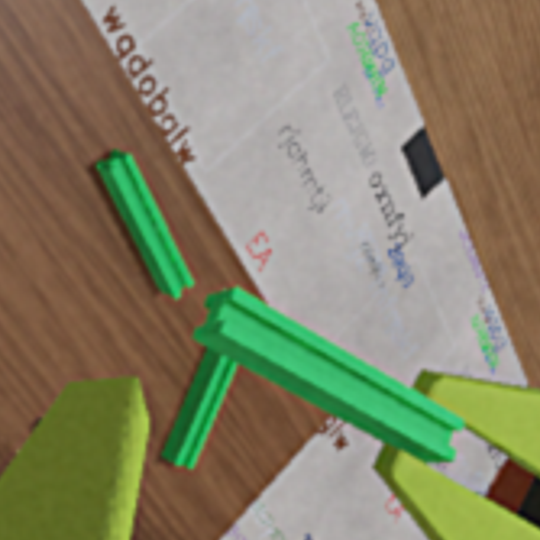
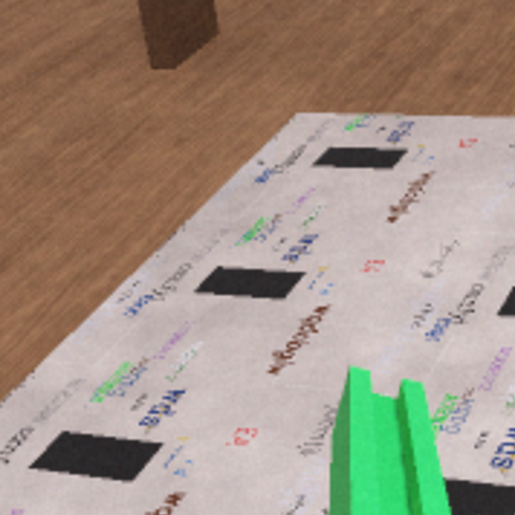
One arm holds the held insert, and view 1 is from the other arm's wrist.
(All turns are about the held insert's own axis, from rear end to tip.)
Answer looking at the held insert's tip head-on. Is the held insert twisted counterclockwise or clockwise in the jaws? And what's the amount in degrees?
19° counterclockwise
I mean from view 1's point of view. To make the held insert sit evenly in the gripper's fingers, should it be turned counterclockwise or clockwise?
clockwise
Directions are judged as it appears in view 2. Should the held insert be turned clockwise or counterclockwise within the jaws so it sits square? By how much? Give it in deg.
19° counterclockwise
